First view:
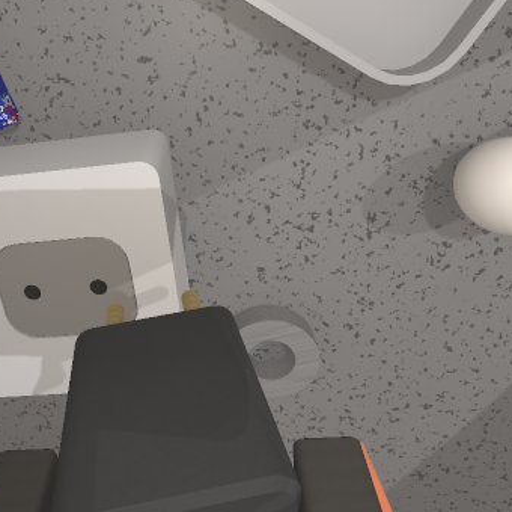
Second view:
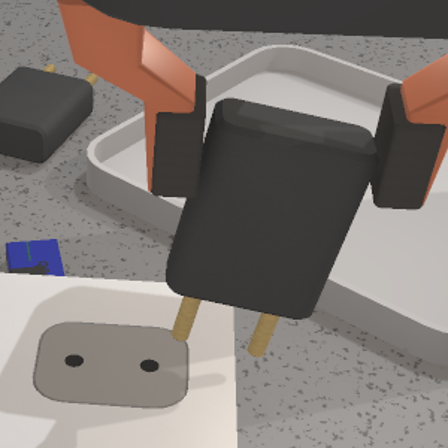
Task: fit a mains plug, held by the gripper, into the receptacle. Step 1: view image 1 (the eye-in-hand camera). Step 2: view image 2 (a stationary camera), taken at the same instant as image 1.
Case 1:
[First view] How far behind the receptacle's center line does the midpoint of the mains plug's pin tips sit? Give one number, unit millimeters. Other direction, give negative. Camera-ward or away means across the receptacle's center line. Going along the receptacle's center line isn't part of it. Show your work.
The first view: tip at [152, 303], receptacle at [65, 289]
The second view: tip at [217, 344], receptacle at [111, 363]
Let g be the gap along the axis, d the offset away from the first view's camera, and s the offset to the right in the first view
s ≈ 23.1 mm
In the first view it looks -5.5 mm out along the axis: 0.62 g + 0.78 d - 0.11 s = -5.5
In the second view it looks 5.6 mm out along the axis: 0.75 g - 0.59 d - 0.31 s = 5.6
Solving: g = 8.6 mm, d = -10.7 mm
=> -10.7

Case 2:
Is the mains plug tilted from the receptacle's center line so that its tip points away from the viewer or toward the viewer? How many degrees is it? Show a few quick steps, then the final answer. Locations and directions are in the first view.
Tip at [152, 303]
50 mm back along its center line: [174, 487]
If it were straight, that would be at [117, 507]
The difference has a component of 29.8 px toward the viewer
At about 4.75 px/mm, that's 29.8 / 4.75 = 6.3 mm
Its rear end leans asin(6.3 / 50) = 7° that way, so its tip points away from the viewer
=> Away, 7 degrees

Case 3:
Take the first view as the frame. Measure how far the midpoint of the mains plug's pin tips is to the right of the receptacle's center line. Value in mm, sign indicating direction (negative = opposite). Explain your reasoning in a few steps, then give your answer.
Tip at [152, 303], receptacle at [65, 289]
Gap along the axis ≈ 8.5 mm
Pushed straight in, it lands at [156, 283]
Its miss has a component of 84.3 px to the right
Scale that way ≈ 3.65 px/mm
Offset = 84.3 / 3.65 = 23.1 mm
=> 23.1

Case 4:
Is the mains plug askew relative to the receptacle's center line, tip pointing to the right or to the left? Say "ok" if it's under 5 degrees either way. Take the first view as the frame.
Left

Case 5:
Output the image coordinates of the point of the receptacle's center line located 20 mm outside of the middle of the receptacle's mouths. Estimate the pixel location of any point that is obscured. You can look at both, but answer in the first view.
[41, 340]

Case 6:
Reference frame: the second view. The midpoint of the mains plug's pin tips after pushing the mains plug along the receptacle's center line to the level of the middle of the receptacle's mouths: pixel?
[213, 370]
